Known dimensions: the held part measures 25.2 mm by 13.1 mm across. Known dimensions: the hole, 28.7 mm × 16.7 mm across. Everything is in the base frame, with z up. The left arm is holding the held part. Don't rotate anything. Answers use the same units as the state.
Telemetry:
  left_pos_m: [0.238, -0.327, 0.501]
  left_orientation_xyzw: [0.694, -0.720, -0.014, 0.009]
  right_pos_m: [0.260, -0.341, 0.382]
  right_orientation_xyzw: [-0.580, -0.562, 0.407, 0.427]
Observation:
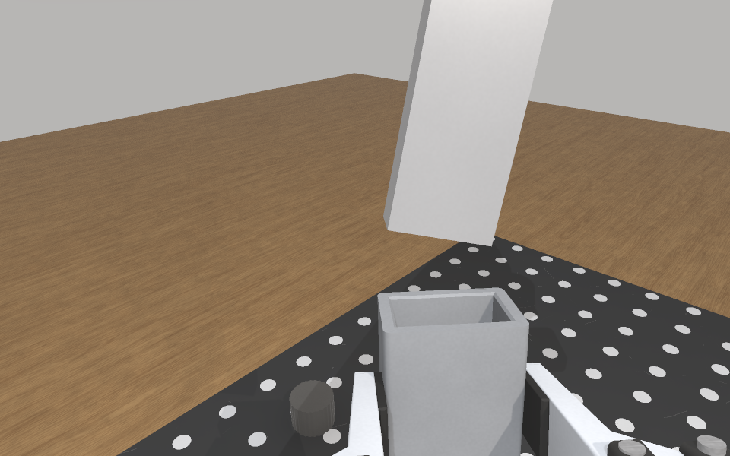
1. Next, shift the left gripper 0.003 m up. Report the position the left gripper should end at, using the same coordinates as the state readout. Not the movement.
[0.238, -0.327, 0.504]
